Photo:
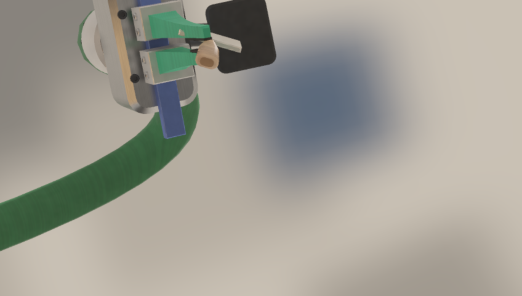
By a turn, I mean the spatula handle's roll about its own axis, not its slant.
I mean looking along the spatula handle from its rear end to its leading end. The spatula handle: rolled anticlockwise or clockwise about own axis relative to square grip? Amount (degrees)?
26 degrees anticlockwise

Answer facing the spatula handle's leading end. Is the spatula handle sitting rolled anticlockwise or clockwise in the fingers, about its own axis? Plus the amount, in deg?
26 degrees clockwise

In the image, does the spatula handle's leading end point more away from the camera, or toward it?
Toward

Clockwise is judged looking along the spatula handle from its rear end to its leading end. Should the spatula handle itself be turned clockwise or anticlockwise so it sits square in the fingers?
Clockwise

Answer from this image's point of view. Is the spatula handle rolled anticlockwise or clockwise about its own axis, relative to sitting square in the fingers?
Clockwise
